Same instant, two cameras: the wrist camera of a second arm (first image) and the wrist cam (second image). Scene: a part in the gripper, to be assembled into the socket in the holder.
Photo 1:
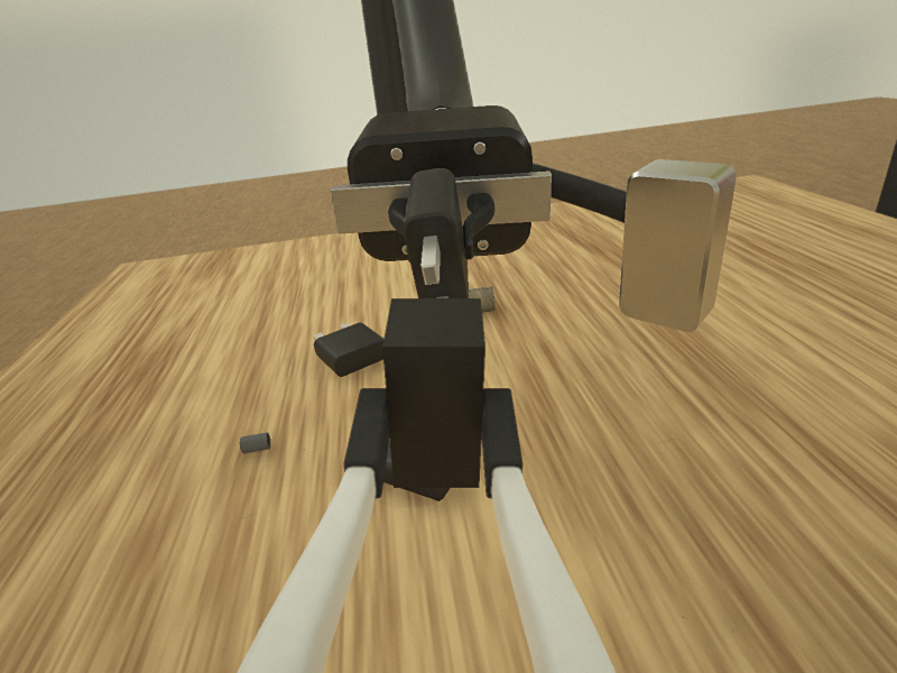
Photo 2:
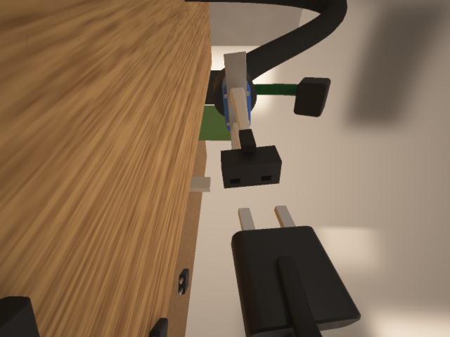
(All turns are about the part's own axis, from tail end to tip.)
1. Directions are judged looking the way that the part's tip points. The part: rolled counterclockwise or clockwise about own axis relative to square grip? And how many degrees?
Clockwise, 5°
